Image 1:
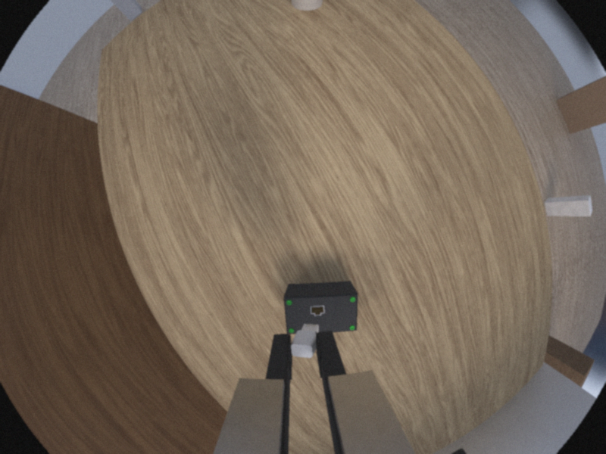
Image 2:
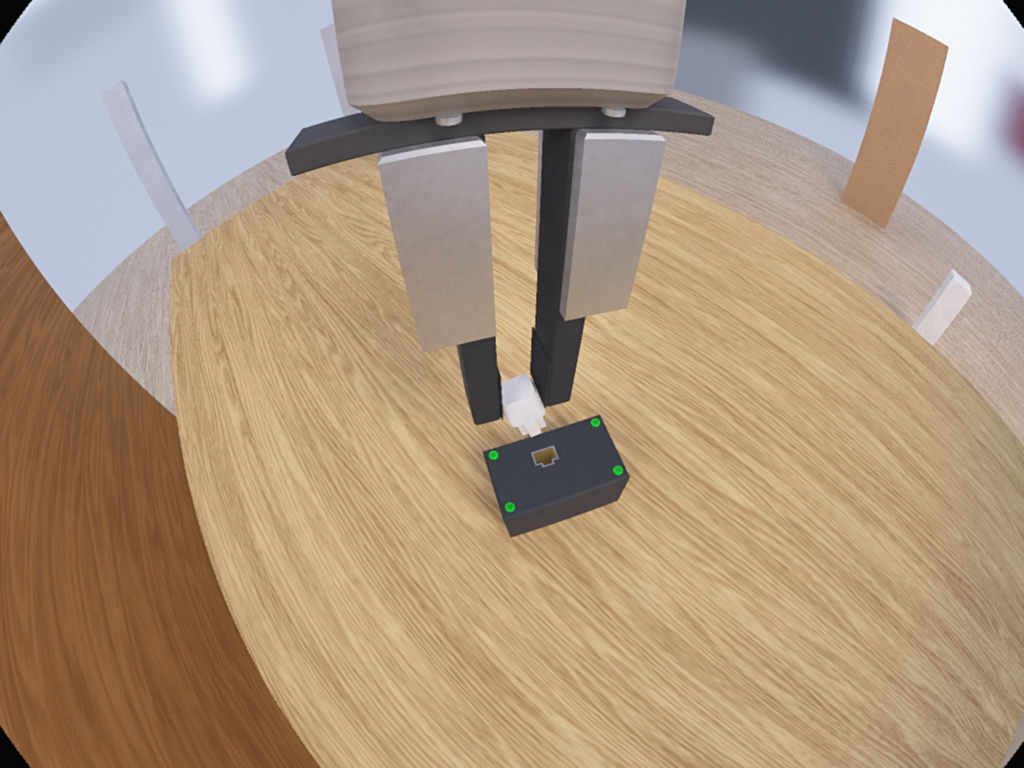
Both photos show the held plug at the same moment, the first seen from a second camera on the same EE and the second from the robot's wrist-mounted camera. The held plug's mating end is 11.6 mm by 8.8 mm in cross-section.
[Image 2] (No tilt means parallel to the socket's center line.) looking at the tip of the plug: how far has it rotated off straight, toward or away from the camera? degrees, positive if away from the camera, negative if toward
+3°
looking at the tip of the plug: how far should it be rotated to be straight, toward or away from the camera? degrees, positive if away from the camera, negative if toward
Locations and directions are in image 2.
-3°
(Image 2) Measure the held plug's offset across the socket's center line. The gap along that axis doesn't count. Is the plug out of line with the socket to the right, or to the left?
left
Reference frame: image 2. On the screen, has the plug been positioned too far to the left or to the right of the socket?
It has been positioned too far to the left.
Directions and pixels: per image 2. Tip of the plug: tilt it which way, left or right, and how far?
10° to the left
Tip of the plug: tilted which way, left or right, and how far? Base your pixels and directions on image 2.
10° to the right
